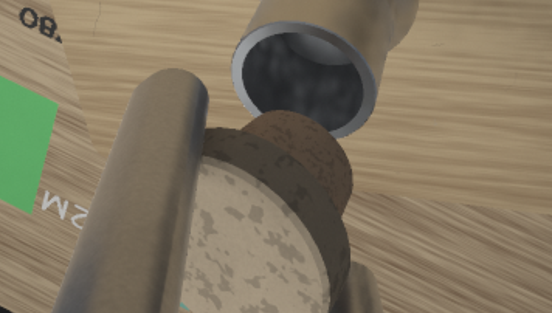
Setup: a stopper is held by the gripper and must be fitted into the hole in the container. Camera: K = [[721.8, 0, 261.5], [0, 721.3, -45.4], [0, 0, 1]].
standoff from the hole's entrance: 24.0 mm
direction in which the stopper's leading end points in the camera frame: [0.49, -0.34, 0.80]

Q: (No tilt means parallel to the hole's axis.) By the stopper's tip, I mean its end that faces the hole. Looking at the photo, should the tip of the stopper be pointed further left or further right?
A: It should be pointed further left.

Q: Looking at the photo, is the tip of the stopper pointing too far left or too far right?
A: It's pointing too far right.
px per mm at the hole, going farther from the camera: 3.0

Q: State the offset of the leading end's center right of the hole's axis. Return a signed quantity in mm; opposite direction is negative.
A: +5.4

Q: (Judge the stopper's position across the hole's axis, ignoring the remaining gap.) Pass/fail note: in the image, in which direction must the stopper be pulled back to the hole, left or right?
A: Left
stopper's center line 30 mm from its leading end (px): [227, 252]
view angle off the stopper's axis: 46°
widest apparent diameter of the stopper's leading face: 124 px
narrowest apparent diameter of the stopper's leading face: 86 px

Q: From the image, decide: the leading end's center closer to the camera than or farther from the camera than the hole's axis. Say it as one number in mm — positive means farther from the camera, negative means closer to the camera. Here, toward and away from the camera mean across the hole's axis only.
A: +1.8
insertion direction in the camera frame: [0.28, -0.47, 0.84]

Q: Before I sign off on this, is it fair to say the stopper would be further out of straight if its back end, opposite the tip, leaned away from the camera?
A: No

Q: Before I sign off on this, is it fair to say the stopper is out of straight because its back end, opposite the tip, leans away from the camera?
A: No
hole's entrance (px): [301, 84]
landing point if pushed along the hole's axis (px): [319, 97]
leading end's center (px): [296, 164]
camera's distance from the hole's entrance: 18.7 cm
